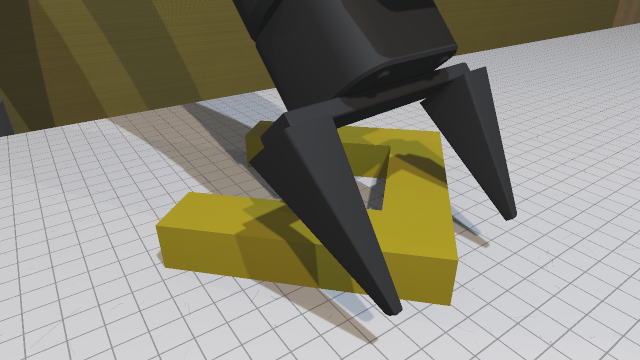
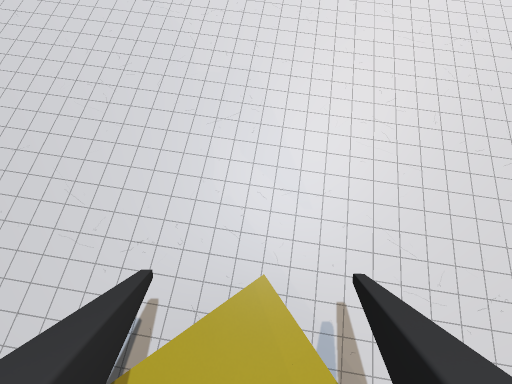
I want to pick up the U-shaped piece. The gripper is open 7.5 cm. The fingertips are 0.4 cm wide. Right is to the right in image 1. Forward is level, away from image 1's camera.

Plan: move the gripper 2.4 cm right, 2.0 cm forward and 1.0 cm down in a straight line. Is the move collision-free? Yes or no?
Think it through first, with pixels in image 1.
Path of the gripper's tip: (462, 258) to (502, 248)
Height above the table: 2.0 cm to 1.0 cm
After 2.5 cm, a finger hits the U-shaped piece at (411, 254).
Answer: No
